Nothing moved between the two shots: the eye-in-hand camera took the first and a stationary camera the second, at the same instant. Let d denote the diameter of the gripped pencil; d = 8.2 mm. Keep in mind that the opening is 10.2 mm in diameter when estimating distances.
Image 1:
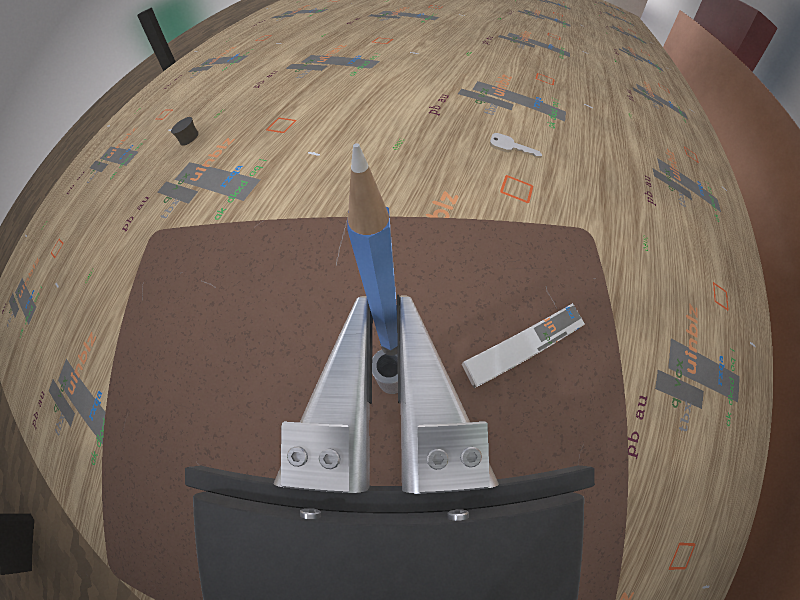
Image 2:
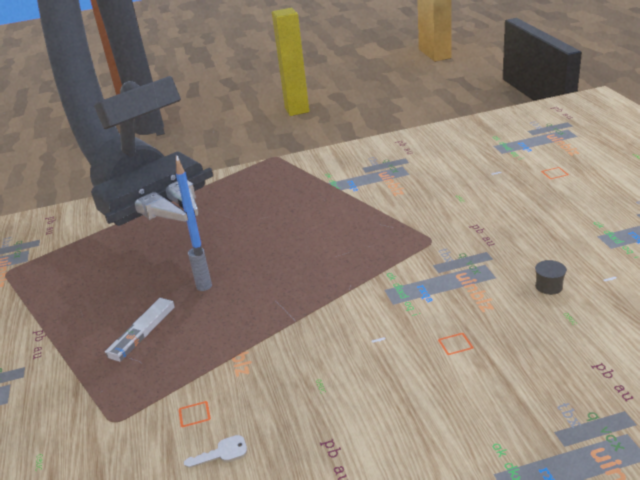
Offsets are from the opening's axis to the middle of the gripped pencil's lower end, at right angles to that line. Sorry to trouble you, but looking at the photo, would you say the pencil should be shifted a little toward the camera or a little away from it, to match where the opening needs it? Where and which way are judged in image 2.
away

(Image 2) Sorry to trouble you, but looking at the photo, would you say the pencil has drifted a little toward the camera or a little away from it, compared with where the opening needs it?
toward

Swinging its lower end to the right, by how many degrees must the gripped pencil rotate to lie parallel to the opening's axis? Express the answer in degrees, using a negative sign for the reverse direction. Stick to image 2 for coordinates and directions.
1
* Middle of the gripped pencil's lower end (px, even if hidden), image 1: (391, 346)
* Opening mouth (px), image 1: (388, 365)
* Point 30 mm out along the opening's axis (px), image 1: (384, 347)
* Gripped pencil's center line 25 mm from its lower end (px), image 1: (388, 328)
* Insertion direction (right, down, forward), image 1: [0.01, 0.39, 0.92]
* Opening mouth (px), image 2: (195, 251)
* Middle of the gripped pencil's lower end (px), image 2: (198, 254)
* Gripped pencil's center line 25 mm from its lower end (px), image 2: (193, 231)
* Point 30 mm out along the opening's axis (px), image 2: (189, 224)
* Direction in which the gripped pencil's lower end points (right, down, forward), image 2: [0.10, 0.83, 0.55]
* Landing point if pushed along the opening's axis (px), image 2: (199, 255)
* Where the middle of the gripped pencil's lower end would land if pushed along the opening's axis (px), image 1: (391, 347)

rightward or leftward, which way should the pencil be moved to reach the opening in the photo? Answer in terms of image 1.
leftward

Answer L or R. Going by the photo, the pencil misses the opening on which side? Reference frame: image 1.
R

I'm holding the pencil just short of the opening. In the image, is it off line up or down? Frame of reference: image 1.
up

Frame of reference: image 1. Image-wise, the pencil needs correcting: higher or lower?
Lower
